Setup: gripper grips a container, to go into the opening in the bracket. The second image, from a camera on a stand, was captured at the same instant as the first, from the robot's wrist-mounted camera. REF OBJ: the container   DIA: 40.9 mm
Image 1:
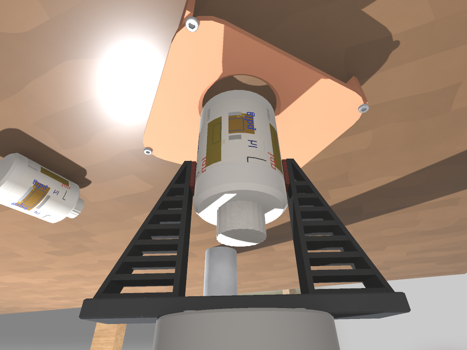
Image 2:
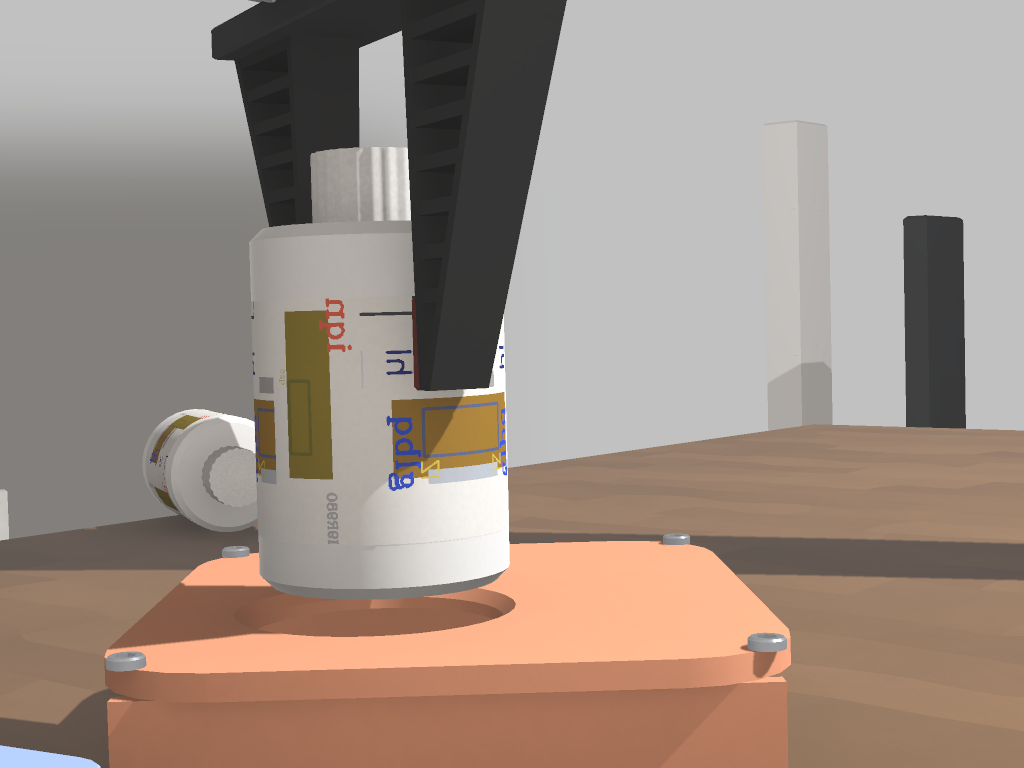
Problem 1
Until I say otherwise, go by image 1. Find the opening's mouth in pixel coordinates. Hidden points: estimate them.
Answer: [239, 110]
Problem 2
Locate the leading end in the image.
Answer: [237, 118]
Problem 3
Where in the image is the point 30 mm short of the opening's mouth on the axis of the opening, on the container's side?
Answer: [241, 151]
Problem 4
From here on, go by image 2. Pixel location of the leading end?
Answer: [385, 579]
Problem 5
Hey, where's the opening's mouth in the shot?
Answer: [375, 607]
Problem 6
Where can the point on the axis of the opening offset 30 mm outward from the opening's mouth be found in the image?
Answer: [370, 426]
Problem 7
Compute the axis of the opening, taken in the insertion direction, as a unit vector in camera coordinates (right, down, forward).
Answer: [0.03, 1.00, 0.04]
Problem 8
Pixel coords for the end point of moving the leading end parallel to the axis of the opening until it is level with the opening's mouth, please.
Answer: [386, 608]
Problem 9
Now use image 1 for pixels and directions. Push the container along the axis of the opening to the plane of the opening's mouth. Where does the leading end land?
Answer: [237, 112]
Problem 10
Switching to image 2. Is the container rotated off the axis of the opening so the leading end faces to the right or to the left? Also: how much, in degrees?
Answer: 0°
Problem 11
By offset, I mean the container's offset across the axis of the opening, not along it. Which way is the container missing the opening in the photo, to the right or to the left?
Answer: It's missing it to the right.
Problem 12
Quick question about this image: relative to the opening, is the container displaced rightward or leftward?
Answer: It's displaced rightward.
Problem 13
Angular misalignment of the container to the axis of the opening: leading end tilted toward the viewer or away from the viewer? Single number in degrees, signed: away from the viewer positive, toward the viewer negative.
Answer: 0
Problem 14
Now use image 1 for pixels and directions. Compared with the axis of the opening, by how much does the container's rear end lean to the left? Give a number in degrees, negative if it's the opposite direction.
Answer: 0
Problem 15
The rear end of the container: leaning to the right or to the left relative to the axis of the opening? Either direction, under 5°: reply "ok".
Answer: ok
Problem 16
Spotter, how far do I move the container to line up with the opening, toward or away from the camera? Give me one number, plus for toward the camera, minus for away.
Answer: +1.3 mm
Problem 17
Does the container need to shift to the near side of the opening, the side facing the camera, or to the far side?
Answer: near
